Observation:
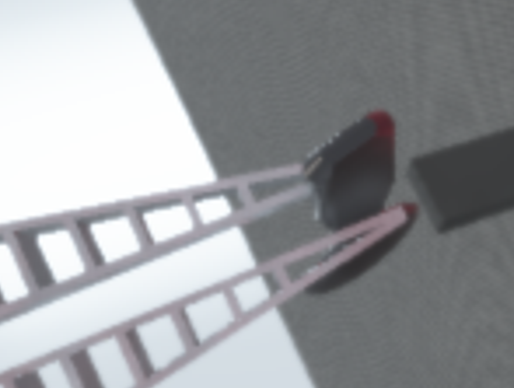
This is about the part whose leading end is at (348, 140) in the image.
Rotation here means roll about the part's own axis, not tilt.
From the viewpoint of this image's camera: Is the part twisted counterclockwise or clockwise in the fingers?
Counterclockwise
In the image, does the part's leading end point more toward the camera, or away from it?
Toward
